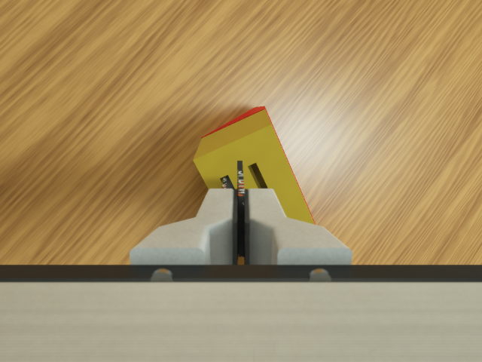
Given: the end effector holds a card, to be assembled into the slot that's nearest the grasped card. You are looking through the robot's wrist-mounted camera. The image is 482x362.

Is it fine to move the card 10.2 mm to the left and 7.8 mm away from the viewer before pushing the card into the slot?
Not yet. That move goes the wrong way. Tilt the card's rear end 3° toward the viewer, pivoting on its leading end. Roll it 25° anticlockwise, as seen from its rear end. Shift the card 10.2 mm to the right and 7.8 mm away from the viewer. Then push it straight in.
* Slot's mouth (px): (263,188)
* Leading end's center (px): (239,187)
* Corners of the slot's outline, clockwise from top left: (247,166), (256,162), (278,209), (269,213)
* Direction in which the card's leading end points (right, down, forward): [-0.02, -0.40, 0.92]
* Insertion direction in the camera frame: [0.00, -0.36, 0.93]
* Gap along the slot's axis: 15.4 mm
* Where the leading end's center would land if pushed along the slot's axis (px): (239,174)
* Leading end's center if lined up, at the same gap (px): (265,202)
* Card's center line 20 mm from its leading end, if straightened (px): (239,208)
